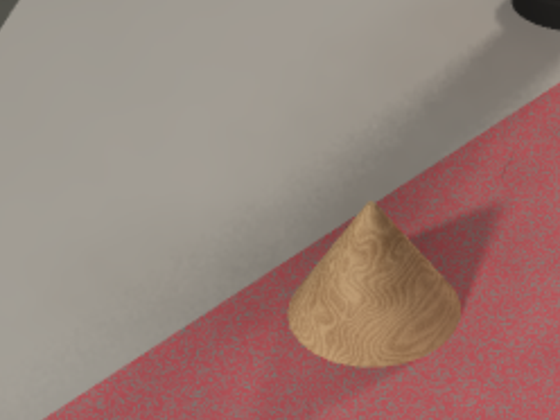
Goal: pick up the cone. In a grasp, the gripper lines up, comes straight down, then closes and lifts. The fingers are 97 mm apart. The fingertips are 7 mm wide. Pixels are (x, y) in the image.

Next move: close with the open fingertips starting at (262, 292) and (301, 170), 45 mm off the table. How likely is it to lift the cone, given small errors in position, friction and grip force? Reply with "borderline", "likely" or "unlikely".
unlikely
